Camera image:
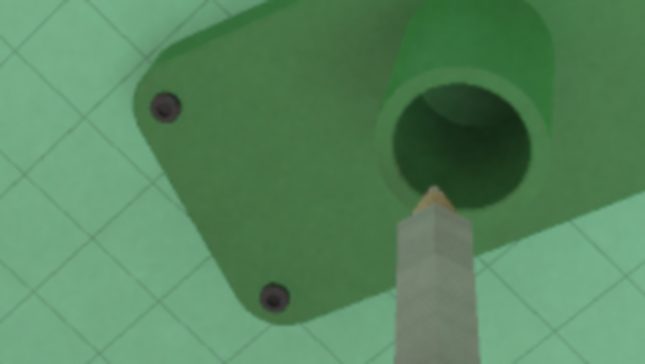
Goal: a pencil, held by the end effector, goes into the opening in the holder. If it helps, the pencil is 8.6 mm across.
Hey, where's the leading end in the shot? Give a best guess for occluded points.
[434, 189]
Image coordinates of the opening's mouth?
[461, 148]
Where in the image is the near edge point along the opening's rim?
[473, 86]
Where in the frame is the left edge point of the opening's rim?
[393, 134]
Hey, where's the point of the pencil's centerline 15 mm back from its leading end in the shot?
[435, 266]
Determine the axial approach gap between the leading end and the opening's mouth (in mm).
1.7 mm
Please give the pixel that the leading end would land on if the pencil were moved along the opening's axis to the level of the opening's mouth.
[435, 181]
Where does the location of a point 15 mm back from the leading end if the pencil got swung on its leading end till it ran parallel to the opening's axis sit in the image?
[418, 265]
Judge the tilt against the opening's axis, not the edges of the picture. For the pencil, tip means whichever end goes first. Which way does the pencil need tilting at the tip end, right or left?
Right
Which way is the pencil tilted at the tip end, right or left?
Left
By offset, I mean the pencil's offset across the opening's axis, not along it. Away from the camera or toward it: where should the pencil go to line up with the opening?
Toward it
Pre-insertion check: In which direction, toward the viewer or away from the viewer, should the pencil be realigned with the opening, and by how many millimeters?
Toward the viewer, 4.6 mm
